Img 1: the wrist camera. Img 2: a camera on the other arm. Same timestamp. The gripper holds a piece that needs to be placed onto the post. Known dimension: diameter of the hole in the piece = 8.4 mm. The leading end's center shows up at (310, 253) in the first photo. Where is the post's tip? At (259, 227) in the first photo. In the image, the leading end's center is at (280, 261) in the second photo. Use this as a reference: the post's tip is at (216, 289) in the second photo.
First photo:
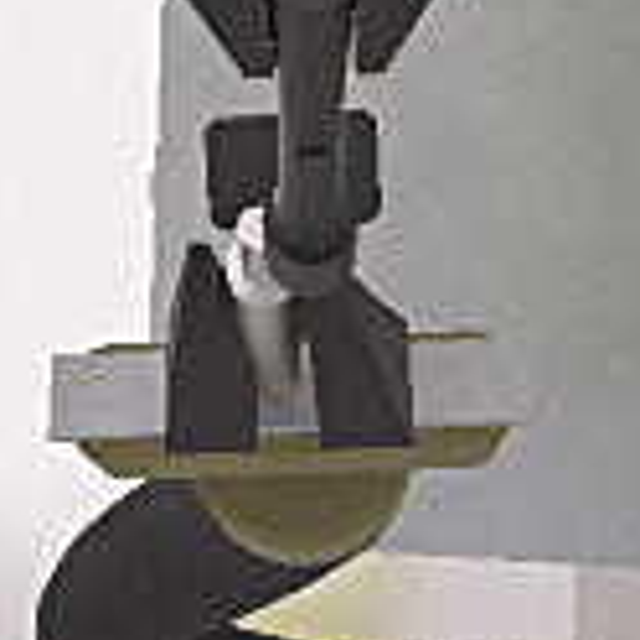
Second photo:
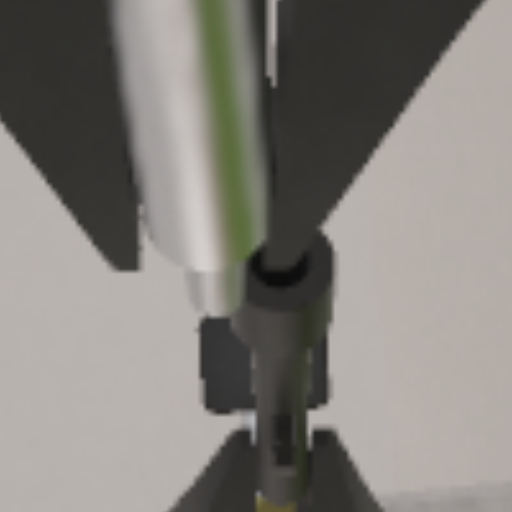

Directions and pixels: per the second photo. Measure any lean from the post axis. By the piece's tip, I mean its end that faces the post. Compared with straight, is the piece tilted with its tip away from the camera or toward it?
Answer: It's tilted with its tip away from the camera.

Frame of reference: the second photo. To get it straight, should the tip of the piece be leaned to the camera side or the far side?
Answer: Lean it 4° to the camera side.

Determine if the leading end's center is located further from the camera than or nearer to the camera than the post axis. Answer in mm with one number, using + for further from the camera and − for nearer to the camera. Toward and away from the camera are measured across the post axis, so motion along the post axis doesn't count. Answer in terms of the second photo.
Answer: 7.0

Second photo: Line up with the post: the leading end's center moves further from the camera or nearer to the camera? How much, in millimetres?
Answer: nearer, 7.0 mm

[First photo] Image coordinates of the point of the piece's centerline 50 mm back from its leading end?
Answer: (310, 112)

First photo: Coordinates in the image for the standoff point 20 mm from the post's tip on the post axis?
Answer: (256, 187)

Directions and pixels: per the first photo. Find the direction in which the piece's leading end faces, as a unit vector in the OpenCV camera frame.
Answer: [-0.02, 0.46, 0.89]

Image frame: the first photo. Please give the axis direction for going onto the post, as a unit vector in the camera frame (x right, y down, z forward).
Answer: [-0.02, 0.39, 0.92]

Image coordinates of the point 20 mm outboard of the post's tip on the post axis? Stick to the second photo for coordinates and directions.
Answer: (223, 346)

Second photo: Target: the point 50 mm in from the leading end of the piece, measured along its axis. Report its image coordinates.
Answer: (281, 407)

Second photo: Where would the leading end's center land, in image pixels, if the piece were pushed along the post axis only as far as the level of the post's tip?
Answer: (280, 237)

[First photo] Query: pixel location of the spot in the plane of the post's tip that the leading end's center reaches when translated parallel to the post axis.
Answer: (309, 267)
